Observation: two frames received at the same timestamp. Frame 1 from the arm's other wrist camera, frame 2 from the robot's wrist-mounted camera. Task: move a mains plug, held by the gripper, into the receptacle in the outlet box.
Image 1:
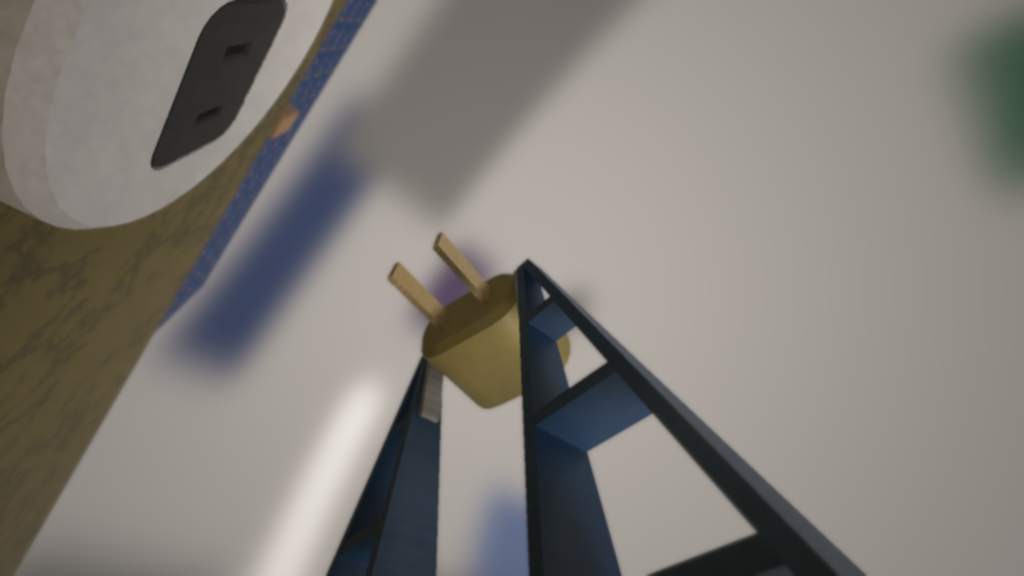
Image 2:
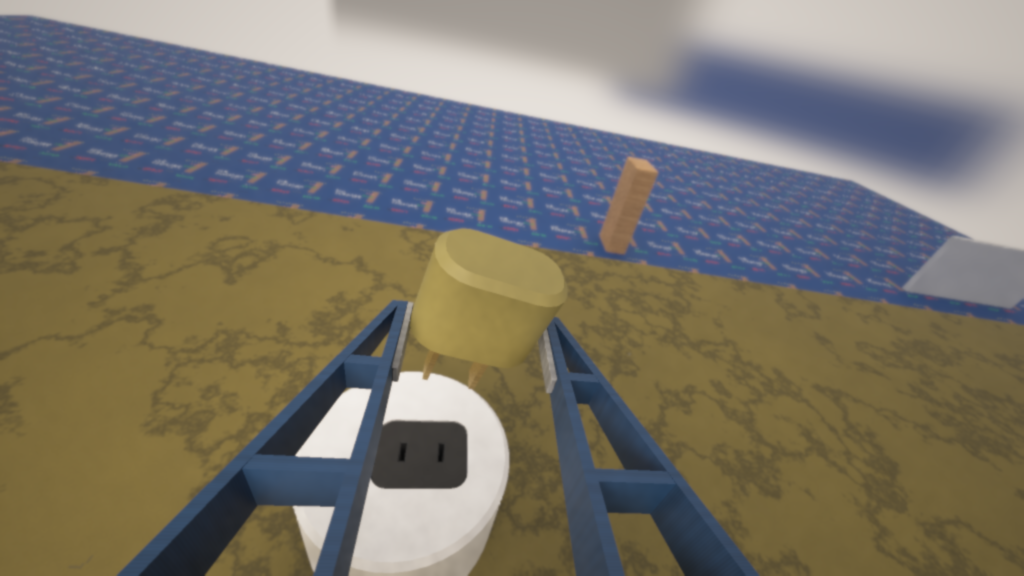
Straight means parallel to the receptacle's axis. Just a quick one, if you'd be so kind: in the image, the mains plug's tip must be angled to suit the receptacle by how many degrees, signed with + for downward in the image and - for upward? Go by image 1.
+13°
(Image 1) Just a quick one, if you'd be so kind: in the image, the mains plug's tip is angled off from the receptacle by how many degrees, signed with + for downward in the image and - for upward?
-13°
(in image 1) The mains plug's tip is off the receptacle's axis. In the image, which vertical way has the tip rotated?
Up
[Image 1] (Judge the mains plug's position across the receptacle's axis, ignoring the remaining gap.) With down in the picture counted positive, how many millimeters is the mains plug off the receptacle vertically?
5.7 mm
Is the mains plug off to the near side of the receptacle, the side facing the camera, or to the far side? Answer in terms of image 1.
far
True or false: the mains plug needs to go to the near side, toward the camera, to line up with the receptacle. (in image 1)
True
